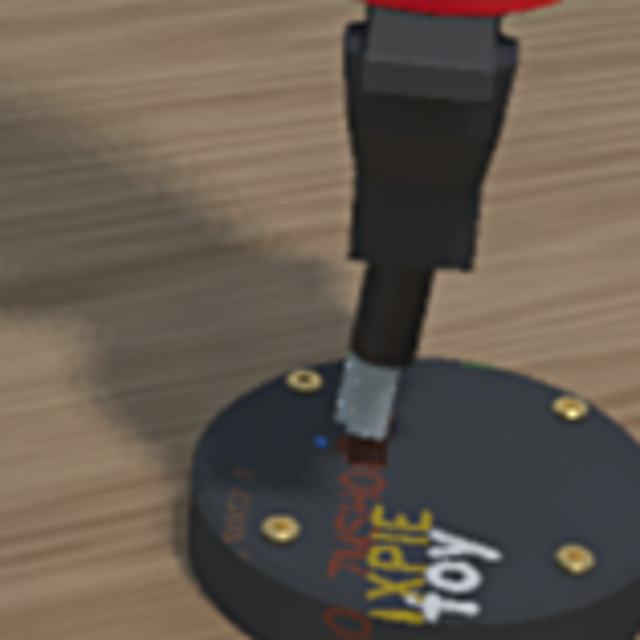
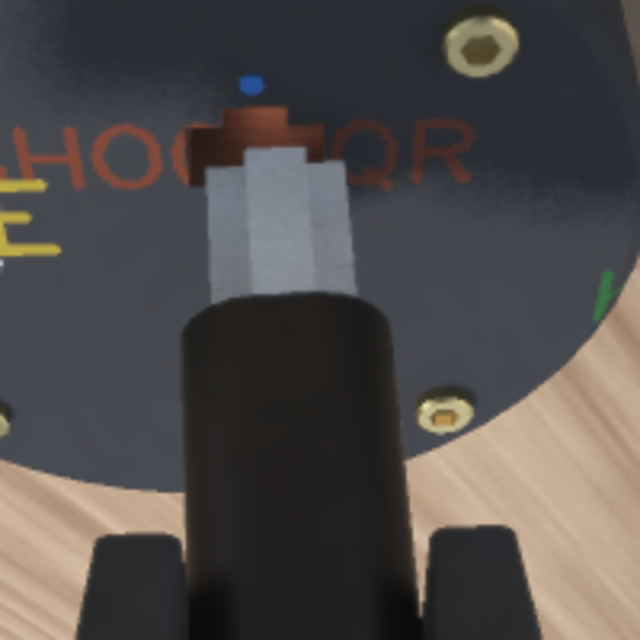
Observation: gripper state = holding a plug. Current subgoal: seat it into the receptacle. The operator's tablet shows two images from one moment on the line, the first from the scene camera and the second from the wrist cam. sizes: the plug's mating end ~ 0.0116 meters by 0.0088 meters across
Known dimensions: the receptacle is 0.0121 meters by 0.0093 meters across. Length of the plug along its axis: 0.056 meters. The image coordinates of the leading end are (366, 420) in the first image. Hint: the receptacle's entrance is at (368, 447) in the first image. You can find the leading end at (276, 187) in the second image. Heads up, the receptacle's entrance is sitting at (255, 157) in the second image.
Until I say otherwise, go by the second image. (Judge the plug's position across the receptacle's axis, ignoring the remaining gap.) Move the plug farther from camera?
Yes

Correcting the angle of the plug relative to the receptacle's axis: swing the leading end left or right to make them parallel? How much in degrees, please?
3° right

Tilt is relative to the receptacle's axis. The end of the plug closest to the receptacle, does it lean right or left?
It leans left.

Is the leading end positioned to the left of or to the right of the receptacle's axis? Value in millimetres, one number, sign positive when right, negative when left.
2

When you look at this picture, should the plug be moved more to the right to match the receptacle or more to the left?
left

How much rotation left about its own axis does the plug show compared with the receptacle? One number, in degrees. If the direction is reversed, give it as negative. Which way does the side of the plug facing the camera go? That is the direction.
0

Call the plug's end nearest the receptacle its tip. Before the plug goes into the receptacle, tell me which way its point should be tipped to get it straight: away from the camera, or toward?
Away

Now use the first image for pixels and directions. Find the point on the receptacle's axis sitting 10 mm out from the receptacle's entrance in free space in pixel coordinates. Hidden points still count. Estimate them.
(372, 399)

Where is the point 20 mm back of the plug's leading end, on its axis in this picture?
(388, 322)

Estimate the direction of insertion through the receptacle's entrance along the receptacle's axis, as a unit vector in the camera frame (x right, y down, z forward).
[-0.06, 0.91, 0.41]

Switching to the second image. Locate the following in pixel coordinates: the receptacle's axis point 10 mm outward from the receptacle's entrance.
(255, 240)

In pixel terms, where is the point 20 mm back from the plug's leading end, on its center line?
(289, 386)

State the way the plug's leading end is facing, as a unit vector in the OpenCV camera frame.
[-0.07, -0.86, 0.50]

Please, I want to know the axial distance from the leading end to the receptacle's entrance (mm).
4

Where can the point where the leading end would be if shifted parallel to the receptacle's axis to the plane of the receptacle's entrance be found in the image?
(275, 151)

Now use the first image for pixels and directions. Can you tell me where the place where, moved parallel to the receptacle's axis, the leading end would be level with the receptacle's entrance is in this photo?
(364, 441)
